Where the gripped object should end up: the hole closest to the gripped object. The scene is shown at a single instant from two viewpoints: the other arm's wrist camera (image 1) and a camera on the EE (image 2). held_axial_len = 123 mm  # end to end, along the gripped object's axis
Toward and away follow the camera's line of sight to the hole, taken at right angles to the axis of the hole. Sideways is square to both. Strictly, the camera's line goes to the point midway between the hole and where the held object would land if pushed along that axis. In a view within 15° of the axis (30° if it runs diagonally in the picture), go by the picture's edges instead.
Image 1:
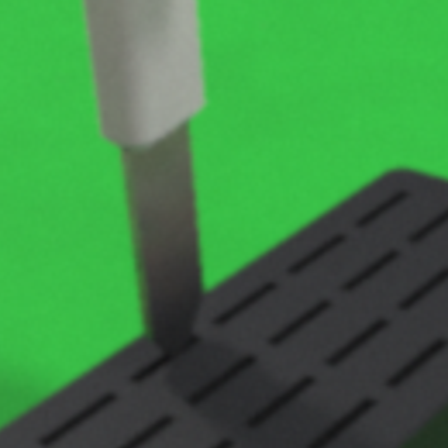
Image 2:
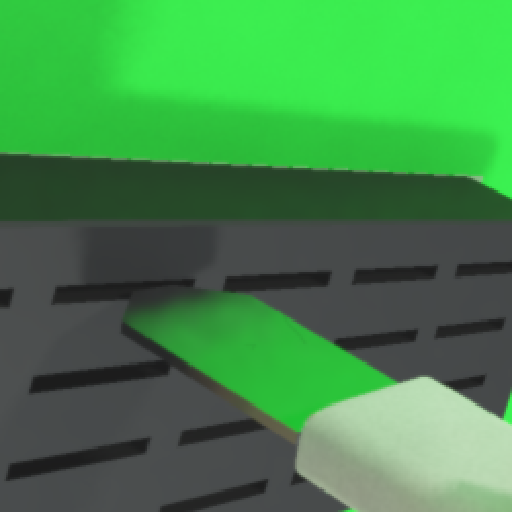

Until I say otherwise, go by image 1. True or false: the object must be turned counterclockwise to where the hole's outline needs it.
False
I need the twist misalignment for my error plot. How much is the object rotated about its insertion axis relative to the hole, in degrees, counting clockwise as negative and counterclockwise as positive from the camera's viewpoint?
7.6°
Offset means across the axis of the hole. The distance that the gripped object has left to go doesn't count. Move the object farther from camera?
No
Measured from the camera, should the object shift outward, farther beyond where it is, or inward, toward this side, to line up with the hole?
Inward
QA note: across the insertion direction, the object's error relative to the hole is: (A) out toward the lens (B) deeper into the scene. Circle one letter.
B
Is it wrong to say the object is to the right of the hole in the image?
No
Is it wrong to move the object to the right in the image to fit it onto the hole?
Yes
